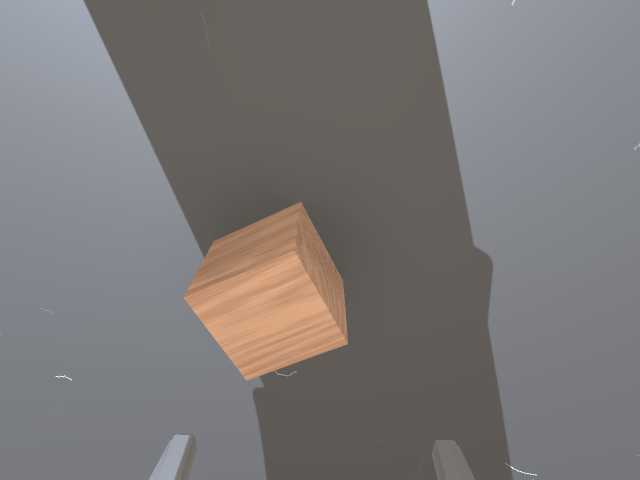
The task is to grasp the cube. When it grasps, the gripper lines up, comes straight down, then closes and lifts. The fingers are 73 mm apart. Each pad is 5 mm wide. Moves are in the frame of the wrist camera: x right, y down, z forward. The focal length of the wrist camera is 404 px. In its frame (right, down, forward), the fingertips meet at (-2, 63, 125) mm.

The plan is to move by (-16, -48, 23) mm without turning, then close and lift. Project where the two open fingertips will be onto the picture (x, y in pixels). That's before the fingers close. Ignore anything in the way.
(171, 278) and (371, 283)

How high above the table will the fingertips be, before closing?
17 mm

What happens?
It's held firmly, and lifts cleanly.

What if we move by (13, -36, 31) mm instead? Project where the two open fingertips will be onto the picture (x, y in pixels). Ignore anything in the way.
(254, 307) and (443, 312)
